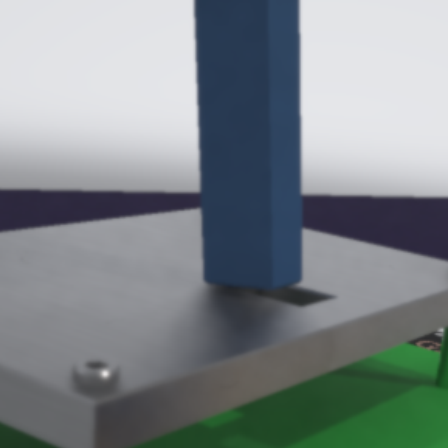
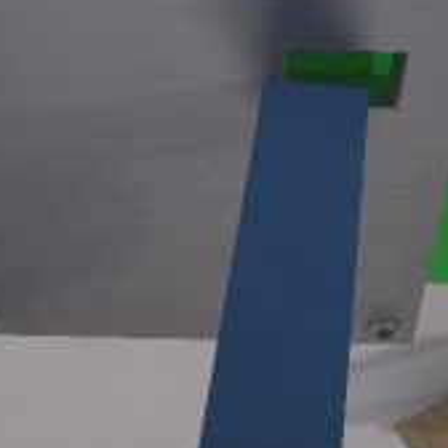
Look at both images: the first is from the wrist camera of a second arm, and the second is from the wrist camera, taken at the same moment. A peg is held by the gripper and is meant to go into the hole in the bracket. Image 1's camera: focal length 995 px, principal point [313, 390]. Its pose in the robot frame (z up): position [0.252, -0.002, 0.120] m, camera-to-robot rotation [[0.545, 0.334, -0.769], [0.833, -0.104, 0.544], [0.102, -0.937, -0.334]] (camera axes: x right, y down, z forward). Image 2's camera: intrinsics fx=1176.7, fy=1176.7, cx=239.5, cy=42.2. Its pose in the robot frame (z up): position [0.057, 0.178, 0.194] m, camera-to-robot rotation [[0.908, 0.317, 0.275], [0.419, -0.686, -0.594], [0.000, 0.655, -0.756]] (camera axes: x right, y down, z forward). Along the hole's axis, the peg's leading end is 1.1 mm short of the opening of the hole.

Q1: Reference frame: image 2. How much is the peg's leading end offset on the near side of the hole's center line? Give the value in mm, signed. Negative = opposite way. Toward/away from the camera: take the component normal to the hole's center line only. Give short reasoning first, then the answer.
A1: Image 2: tip at [315, 105], hole at [342, 81]
Image 1: tip at [253, 283], hole at [280, 291]
Let g be the gap along the axis, d the offset away from image 2's camera, and s the offset to the right in image 2
s ≈ -3.8 mm
In image 2 it looks 2.9 mm out along the axis: 0.68 g + 0.73 d + 0.01 s = 2.9
In image 1 it looks 0.8 mm out along the axis: 0.97 g - 0.22 d - 0.11 s = 0.8
Solving: g = 1.1 mm, d = 3.0 mm
=> -3.0
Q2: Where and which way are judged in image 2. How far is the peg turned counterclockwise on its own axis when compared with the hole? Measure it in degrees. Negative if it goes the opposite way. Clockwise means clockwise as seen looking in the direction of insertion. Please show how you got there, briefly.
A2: Across its tip, its midline runs from [268, 101] to [363, 110]
Matched to the hole, that would run from [268, 99] to [363, 111]
So it's rolled about 2° counterclockwise
=> 2
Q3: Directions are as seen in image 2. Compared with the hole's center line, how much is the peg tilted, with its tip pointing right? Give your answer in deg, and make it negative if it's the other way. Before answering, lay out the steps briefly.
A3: Tip at [315, 105]
30 mm back along its center line: [293, 282]
If it were straight, that would be at [328, 286]
The difference has a component of 34.4 px left
At about 8.67 px/mm, that's 34.4 / 8.67 = 4.0 mm
Its rear end leans asin(4.0 / 30) = 8° that way, so its tip points right
=> 8
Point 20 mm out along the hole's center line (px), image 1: [292, 171]
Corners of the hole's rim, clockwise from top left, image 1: [226, 285], [262, 277], [335, 296], [300, 306]
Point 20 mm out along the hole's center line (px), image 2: [352, 194]
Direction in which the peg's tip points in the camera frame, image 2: [0.13, -0.64, 0.76]
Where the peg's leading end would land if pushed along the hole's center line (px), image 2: [315, 100]
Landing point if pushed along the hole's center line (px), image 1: [252, 289]
